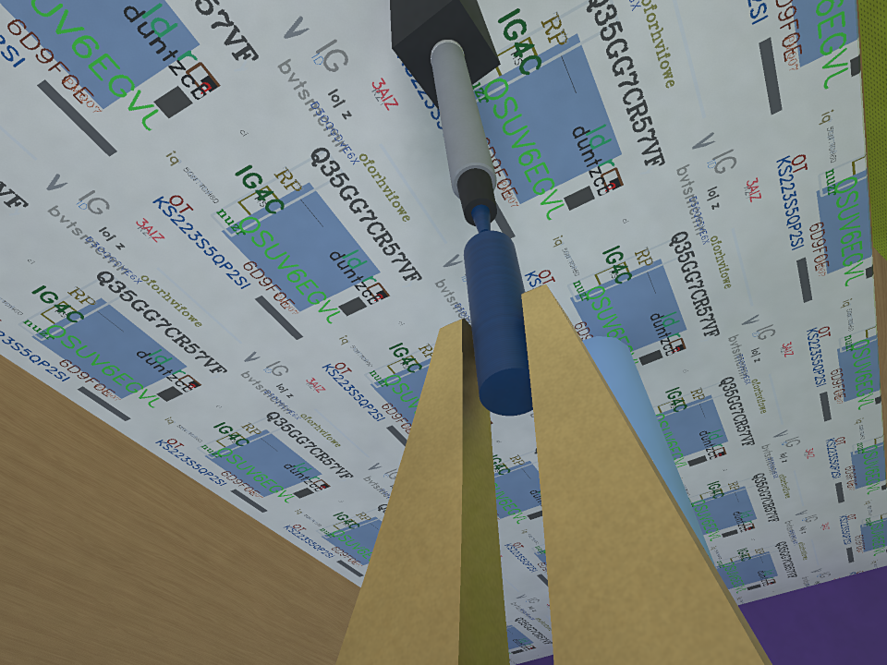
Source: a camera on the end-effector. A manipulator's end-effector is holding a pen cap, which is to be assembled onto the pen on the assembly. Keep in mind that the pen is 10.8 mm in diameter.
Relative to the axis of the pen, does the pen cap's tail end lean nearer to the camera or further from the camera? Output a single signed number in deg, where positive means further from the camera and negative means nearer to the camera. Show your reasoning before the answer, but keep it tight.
If it were straight, the pen cap would be seen about 37° from end-on
It's seen about 33° from end-on
Its tail end leans 37 - 33 = 4° nearer to the camera, so its leading end points further from the camera
Answer: -4
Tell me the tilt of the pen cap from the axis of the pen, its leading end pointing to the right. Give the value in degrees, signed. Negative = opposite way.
1
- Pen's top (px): (485, 234)
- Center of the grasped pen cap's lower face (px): (489, 252)
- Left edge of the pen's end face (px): (479, 235)
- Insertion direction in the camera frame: [-0.07, -0.69, 0.72]
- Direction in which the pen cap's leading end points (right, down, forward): [-0.04, -0.64, 0.77]
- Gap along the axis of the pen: 8.7 mm
